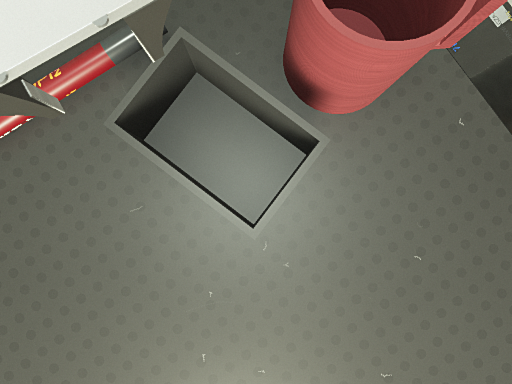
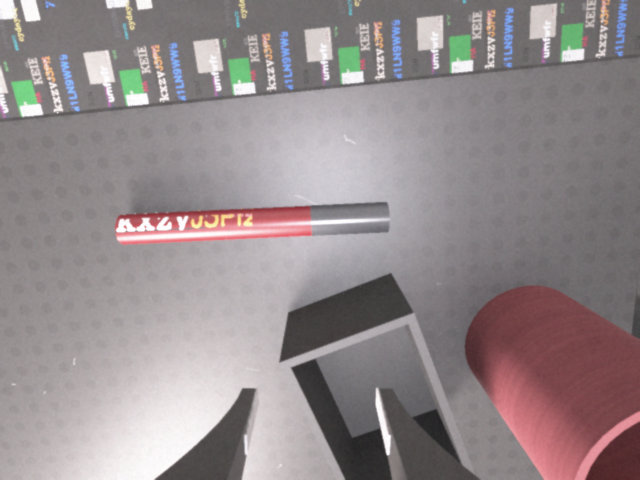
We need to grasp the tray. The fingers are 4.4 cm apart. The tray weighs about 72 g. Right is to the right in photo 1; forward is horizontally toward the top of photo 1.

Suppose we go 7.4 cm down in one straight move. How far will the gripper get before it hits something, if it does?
About 6.5 cm
